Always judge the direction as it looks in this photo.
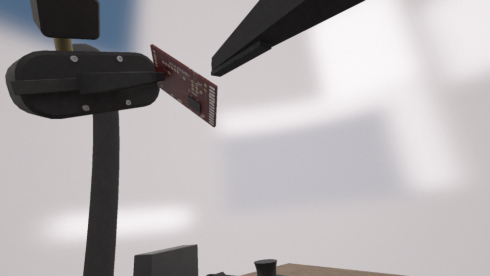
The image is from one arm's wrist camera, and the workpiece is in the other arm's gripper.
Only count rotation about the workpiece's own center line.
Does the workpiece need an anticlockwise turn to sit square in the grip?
No
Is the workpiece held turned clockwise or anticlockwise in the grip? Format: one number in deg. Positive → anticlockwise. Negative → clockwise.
18
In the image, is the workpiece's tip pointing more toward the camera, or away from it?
Toward
